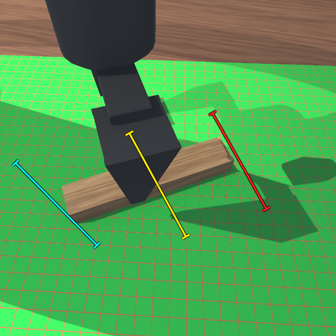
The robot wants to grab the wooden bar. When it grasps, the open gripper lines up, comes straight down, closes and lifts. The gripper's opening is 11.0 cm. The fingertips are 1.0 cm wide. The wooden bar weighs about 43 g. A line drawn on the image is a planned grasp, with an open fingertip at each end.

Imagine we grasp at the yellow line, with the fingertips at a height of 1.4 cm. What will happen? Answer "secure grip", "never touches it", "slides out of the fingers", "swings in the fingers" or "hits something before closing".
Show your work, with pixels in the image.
Open fingertips: (129, 133) and (185, 236)
Way in: clear.
The fingers overlap it by 0.4 cm from their tips.
Width at the pads: 2.8 cm
Once gripped, the pads press on it head-on.
Weight: about 43 g
Center of mass: (150, 177), 0.1 cm horizontally from the middle of where it's gripped
The pads can hold that.
Answer: secure grip
